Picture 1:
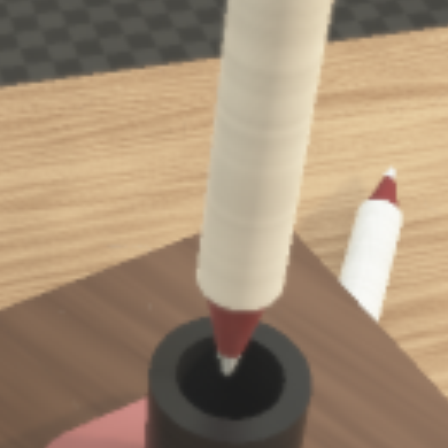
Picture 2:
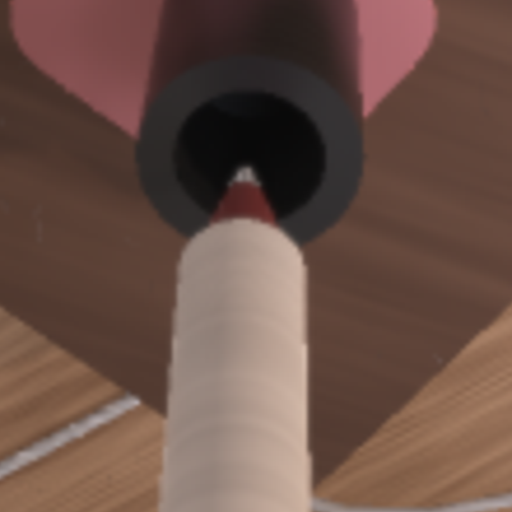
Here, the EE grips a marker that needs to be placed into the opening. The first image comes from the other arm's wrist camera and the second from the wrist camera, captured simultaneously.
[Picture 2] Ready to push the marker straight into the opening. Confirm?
Yes. It's lined up and straight, so slide it straight in.

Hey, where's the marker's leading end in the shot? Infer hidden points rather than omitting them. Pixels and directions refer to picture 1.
[226, 371]

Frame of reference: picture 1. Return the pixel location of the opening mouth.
[230, 375]

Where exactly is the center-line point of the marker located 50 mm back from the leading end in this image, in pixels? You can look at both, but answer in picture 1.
[261, 131]

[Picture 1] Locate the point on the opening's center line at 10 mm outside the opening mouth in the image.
[235, 333]

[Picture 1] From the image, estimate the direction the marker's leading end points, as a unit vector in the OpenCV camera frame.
[-0.04, 0.76, 0.64]

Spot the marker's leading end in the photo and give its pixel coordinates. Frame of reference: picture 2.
[245, 172]

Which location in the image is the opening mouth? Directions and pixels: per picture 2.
[249, 158]

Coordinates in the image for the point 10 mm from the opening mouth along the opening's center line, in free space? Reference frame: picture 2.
[246, 202]

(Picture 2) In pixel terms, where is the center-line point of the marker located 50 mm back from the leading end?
[236, 441]

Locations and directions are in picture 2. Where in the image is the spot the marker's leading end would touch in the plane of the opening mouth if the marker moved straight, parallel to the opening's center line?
[245, 165]

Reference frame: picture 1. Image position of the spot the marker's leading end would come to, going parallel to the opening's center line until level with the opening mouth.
[225, 378]
